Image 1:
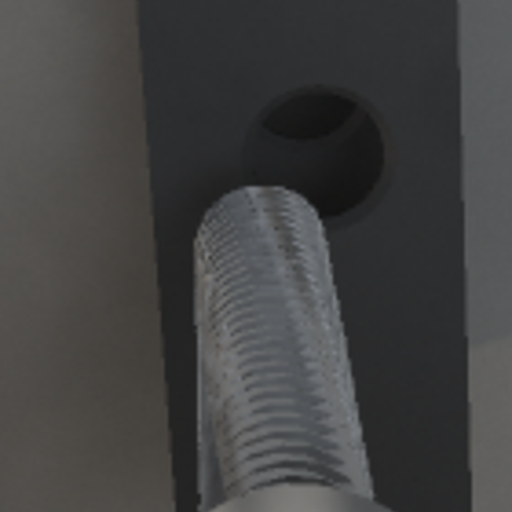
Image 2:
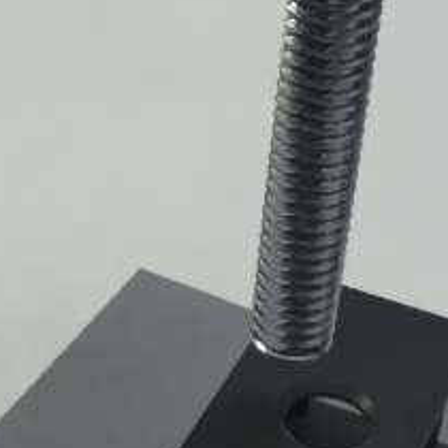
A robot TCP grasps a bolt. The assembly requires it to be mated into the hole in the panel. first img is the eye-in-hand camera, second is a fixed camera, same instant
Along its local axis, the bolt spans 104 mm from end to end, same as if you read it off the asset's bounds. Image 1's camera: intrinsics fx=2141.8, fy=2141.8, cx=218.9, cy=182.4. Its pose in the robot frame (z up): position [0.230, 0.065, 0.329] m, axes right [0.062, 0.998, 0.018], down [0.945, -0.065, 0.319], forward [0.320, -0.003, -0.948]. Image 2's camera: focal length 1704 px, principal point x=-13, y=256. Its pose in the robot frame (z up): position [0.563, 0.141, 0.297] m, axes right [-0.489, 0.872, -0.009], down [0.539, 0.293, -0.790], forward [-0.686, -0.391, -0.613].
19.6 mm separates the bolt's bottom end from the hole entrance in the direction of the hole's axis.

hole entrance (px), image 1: x=318, y=159
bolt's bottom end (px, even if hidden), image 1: x=259, y=242
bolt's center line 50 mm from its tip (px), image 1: x=277, y=417
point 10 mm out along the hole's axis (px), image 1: x=323, y=184
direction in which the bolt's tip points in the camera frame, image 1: [-0.02, -0.32, 0.95]
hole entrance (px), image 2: x=328, y=416
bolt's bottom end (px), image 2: x=290, y=337
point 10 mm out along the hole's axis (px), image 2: x=334, y=378
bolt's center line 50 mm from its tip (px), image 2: x=319, y=117
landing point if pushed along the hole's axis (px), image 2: x=280, y=413
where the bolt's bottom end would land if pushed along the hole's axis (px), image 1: x=254, y=190
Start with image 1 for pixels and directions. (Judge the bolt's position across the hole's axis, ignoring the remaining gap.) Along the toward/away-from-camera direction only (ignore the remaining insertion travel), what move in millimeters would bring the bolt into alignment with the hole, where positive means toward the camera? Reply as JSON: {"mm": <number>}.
{"mm": 2.9}
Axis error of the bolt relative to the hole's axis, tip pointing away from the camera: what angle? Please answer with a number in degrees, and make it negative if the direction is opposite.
0
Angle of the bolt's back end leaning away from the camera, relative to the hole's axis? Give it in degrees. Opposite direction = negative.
0
